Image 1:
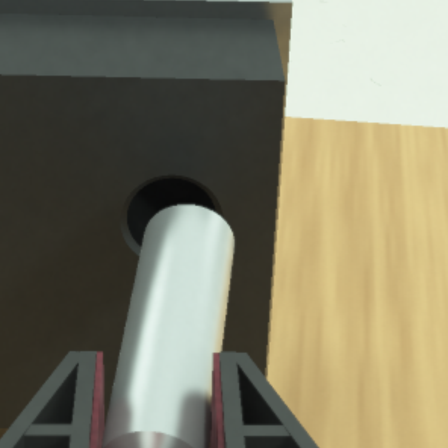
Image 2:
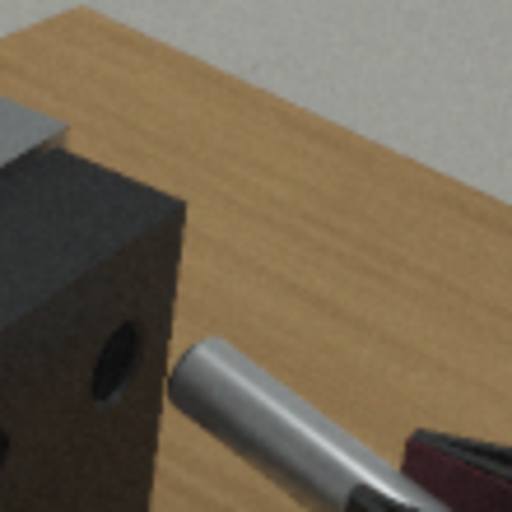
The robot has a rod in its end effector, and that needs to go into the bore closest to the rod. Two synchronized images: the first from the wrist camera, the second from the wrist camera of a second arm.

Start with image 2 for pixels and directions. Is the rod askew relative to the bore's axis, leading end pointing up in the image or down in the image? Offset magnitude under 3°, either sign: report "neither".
up

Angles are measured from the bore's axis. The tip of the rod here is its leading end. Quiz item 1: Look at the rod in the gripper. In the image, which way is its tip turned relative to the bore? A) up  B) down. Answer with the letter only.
A

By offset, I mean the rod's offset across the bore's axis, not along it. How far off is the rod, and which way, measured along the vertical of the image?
4 mm toward the top

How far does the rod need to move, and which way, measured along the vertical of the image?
4 mm toward the bottom
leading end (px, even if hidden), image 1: [190, 234]
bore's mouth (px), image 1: [171, 221]
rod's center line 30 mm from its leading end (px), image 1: [160, 415]
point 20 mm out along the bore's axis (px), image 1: [172, 305]
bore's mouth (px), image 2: [118, 363]
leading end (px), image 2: [188, 365]
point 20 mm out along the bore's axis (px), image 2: [252, 429]
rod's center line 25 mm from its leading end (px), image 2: [345, 485]
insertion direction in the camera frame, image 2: [-0.75, -0.31, 0.58]
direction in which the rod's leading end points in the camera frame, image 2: [-0.66, -0.48, 0.58]
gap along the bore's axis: 9 mm
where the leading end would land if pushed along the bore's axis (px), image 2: [129, 337]
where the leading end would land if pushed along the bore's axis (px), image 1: [189, 199]
